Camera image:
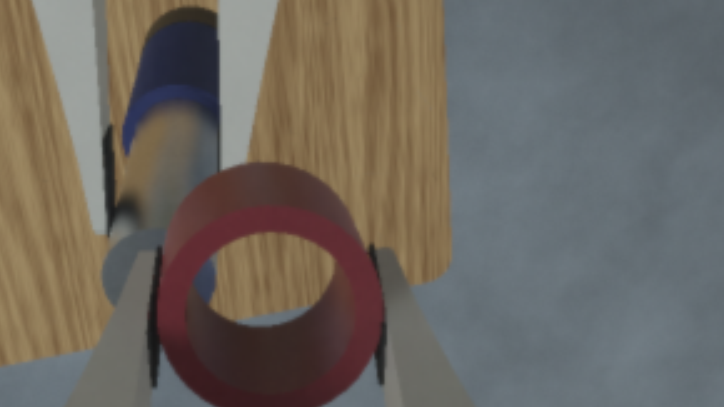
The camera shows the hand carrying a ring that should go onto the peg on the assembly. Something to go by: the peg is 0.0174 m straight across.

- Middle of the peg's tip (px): [158, 278]
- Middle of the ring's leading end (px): [261, 256]
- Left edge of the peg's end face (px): [101, 274]
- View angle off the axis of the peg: 32°
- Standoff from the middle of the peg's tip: 18 mm
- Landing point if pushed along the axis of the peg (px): [261, 193]
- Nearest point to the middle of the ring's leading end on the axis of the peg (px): [148, 348]
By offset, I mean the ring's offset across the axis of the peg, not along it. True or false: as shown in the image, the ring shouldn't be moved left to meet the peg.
False
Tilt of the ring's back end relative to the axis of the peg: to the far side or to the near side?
Near side
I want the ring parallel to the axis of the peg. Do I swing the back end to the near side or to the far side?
Far side
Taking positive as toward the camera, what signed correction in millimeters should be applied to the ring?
-16 mm
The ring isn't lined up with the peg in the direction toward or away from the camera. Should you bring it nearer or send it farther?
Farther
